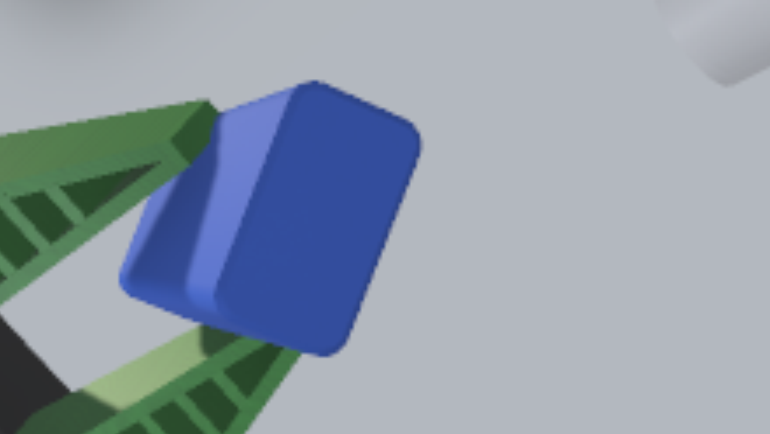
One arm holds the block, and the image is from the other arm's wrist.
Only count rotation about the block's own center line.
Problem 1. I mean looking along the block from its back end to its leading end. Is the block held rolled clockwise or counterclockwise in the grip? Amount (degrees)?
Clockwise, 26 degrees

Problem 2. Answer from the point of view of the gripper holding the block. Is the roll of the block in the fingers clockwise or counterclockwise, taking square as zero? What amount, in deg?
Clockwise, 26 degrees

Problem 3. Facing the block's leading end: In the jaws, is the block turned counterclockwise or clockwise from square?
Counterclockwise
